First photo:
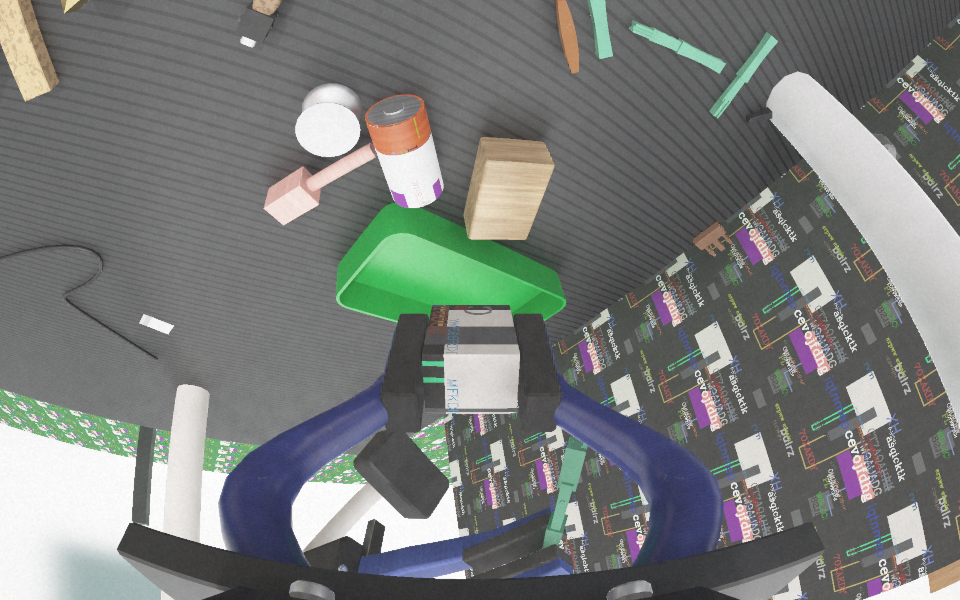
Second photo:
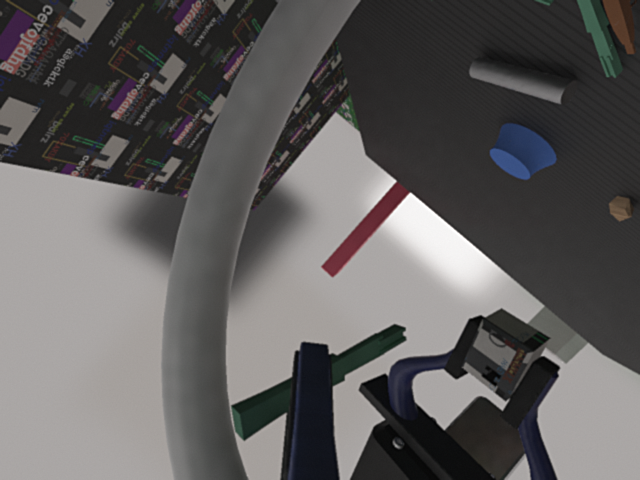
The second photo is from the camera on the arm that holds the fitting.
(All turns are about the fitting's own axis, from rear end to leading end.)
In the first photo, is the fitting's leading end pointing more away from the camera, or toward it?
Toward

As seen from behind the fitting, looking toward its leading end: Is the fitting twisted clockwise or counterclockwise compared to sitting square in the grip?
Counterclockwise
